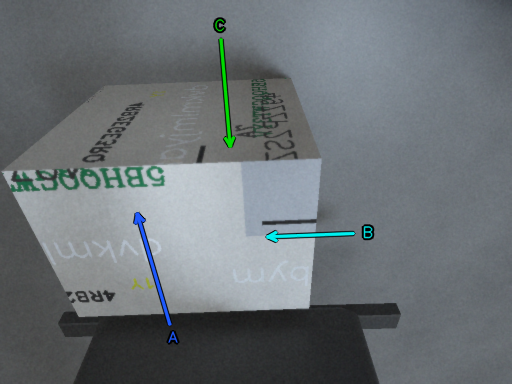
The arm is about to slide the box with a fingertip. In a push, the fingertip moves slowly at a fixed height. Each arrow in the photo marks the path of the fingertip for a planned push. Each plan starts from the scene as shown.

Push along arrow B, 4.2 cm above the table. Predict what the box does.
It slides, and turns clockwise by about 15° (seen from above).

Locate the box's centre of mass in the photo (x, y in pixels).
(196, 185)

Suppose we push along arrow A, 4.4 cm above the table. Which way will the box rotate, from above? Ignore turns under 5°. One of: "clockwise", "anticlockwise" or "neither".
clockwise
